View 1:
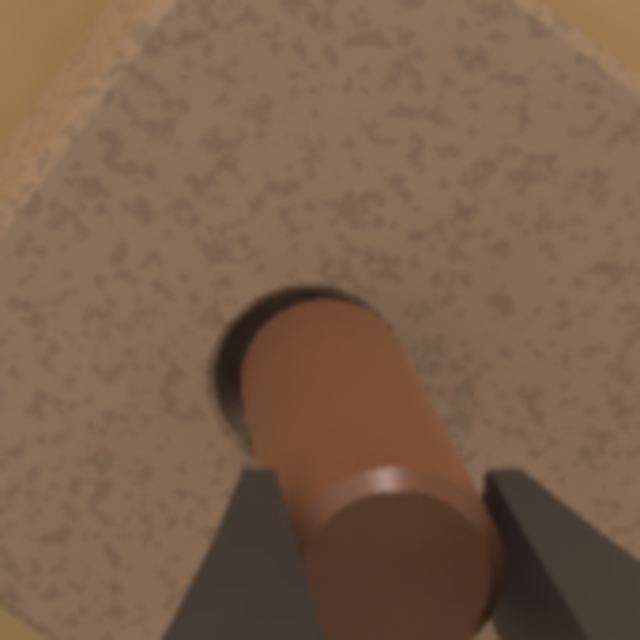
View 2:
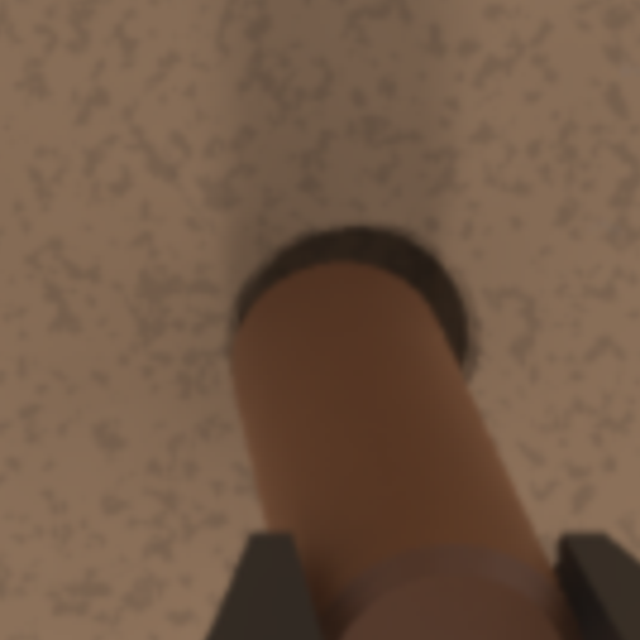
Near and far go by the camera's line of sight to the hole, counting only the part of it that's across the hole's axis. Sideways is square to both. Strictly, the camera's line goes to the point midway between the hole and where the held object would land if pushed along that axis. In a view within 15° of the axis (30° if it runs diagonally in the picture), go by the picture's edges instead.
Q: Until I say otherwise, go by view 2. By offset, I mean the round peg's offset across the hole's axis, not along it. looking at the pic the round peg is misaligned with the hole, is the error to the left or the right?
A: to the left

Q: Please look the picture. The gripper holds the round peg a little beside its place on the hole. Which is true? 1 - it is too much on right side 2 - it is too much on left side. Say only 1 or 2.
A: 2

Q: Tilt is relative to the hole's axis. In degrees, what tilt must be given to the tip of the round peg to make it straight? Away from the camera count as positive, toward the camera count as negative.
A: +2°

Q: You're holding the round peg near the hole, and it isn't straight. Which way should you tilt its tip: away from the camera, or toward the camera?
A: away

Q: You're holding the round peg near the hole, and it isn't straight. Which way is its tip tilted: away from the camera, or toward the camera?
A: toward
